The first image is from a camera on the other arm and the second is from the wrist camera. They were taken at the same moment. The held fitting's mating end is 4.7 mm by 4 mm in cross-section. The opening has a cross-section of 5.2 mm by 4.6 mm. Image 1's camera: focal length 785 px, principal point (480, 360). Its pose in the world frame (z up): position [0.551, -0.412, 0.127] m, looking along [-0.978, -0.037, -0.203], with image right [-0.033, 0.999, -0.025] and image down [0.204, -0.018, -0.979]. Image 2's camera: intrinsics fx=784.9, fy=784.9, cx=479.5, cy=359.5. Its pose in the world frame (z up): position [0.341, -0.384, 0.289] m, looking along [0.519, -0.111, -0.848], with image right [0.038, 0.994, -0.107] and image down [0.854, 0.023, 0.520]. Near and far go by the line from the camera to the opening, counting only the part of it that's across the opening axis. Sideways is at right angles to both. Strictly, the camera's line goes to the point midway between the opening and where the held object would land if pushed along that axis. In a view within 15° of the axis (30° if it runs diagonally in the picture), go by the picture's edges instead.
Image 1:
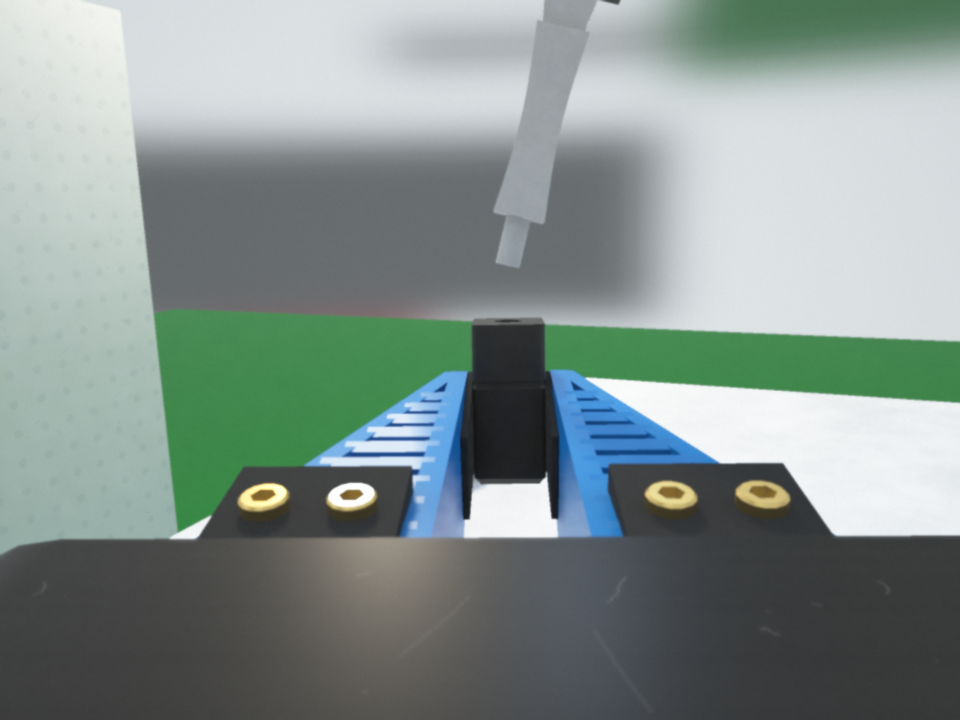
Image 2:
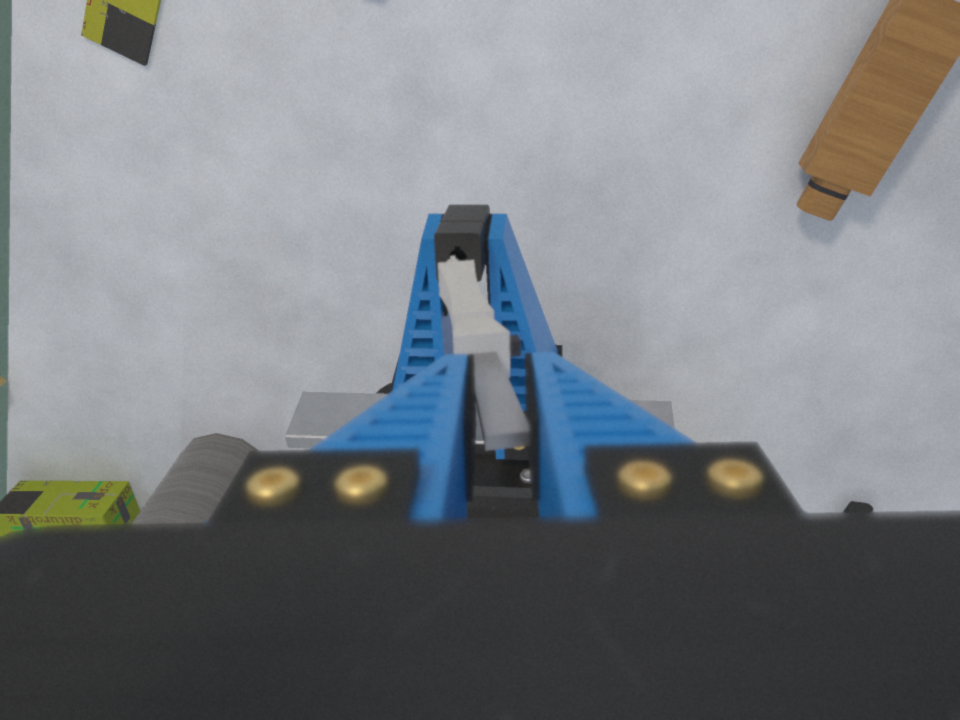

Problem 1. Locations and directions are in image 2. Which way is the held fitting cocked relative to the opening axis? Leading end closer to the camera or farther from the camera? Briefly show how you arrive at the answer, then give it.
Leading end at (452, 265)
50 mm back along its center line: (482, 358)
If it were straight, that would be at (416, 360)
The difference has a component of 21.5 px closer to the camera
At about 4.71 px/mm, that's 21.5 / 4.71 = 4.6 mm
Its rear end leans asin(4.6 / 50) = 5° that way, so its leading end points farther from the camera
So: Farther

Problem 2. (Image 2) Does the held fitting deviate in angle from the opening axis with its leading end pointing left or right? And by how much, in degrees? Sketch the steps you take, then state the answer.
Leading end at (452, 265)
50 mm back along its center line: (482, 358)
If it were straight, that would be at (416, 360)
The difference has a component of 60.2 px right
At about 5.35 px/mm, that's 60.2 / 5.35 = 11.3 mm
Its rear end leans asin(11.3 / 50) = 13° that way, so its leading end points left
So: 13 degrees left

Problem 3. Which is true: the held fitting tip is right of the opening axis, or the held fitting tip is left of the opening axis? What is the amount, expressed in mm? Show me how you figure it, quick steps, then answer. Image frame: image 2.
Leading end at (452, 265), opening at (457, 257)
Gap along the axis ≈ 9.2 mm
Pushed straight in, it lands at (457, 253)
Its miss has a component of 1.7 px left
Scale that way ≈ 3.95 px/mm
Offset = 1.7 / 3.95 = 0.4 mm
So: 0.4 mm left

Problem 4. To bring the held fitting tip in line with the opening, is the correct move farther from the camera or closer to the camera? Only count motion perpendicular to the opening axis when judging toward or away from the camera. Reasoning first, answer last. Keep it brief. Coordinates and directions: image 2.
Image 2: leading end at (452, 265), opening at (457, 257)
Image 1: leading end at (507, 265), opening at (508, 321)
Let g be the gap along the axis, d the offset away from image 2's camera, and s the offset to the right in image 2
s ≈ -0.4 mm
In image 2 it looks 2.3 mm out along the axis: 0.36 g + 0.93 d = 2.3
In image 1 it looks 9.2 mm out along the axis: 1.0 g - 0.08 d - 0.03 s = 9.2
Solving: g = 9.1 mm, d = -1.1 mm
So: Farther
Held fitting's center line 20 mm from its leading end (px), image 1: (535, 145)
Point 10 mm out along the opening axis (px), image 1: (507, 260)
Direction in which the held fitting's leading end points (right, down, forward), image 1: [-0.23, 0.96, 0.14]
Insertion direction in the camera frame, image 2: [0.10, -0.46, 0.88]
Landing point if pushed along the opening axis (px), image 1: (508, 320)
